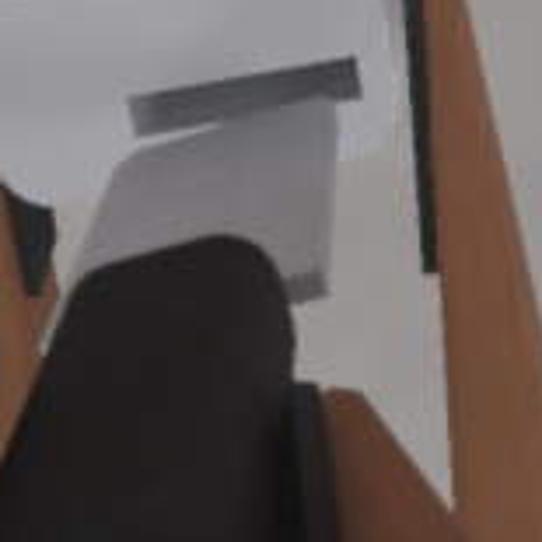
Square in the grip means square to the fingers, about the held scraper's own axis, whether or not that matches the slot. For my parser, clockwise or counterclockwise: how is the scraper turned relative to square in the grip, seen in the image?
counterclockwise

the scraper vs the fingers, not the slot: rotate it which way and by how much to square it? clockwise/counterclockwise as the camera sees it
clockwise, 24.6°

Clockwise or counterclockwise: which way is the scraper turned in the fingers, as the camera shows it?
counterclockwise

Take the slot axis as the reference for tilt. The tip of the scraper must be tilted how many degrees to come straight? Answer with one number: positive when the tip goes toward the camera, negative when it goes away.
+6.7°

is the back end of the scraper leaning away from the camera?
no

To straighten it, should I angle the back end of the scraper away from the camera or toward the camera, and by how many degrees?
Away from the camera, 6.7 degrees

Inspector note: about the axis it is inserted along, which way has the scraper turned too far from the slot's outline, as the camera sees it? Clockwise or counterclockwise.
counterclockwise

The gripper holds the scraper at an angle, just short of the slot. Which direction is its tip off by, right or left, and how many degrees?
Left, 1.9 degrees

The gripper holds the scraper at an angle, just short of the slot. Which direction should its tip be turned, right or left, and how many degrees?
Right, 1.9 degrees
